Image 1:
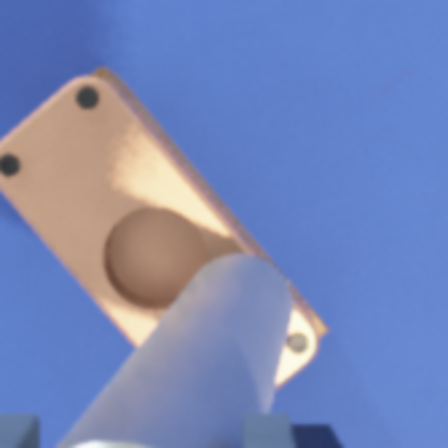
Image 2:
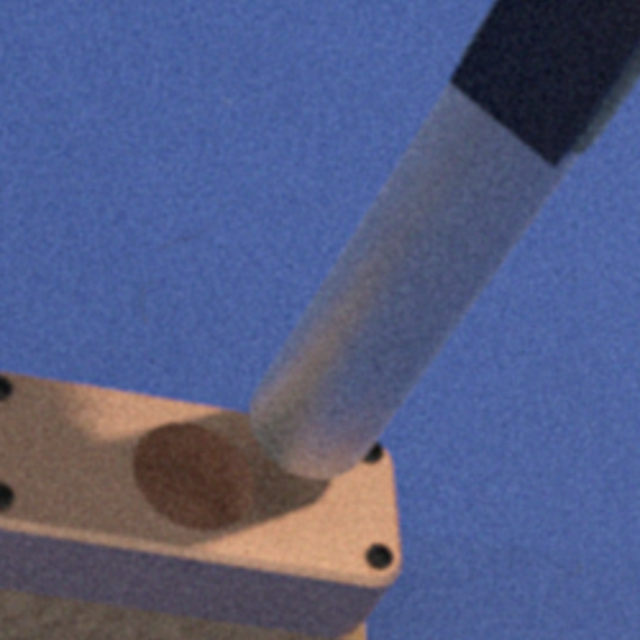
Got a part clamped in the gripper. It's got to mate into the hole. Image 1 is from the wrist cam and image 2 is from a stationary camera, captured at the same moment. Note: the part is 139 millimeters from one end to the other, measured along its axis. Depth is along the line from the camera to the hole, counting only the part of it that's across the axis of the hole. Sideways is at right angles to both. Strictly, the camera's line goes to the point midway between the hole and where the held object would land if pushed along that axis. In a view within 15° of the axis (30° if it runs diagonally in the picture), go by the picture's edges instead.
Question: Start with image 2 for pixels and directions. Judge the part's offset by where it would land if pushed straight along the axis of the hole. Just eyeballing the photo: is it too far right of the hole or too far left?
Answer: It's too far right.

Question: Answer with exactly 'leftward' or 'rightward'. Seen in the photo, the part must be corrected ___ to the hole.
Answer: leftward

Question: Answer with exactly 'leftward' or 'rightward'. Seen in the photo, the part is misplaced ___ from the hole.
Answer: rightward

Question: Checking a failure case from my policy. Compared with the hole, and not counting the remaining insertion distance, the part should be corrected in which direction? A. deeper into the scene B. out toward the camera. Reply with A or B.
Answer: B

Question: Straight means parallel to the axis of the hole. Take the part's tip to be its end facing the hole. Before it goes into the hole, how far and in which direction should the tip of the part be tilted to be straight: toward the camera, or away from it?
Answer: 6° toward the camera

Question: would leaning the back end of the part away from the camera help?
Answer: yes
